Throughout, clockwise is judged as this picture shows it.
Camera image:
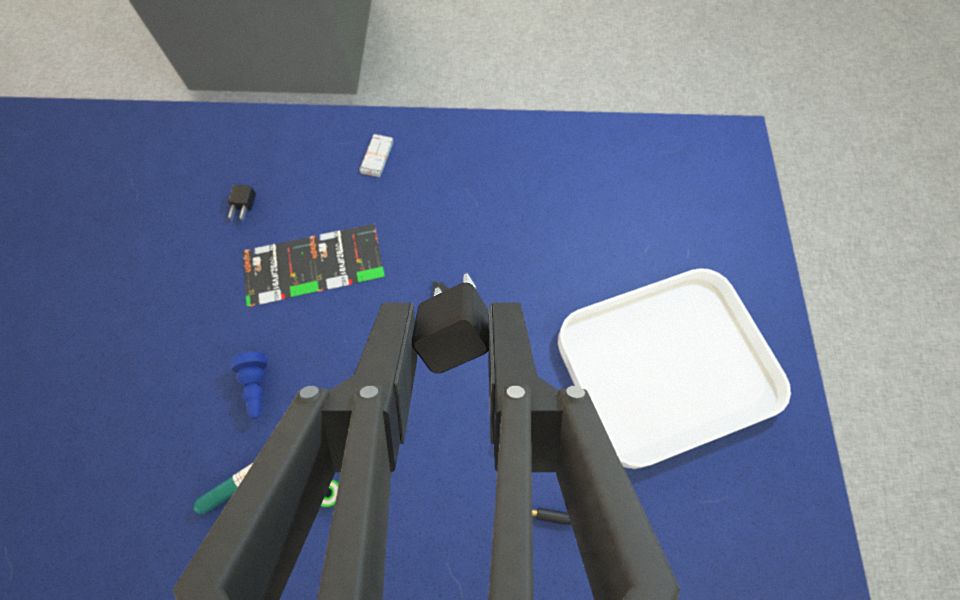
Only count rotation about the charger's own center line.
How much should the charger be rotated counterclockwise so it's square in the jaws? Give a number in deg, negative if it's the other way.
-29
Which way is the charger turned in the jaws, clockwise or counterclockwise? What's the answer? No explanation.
counterclockwise
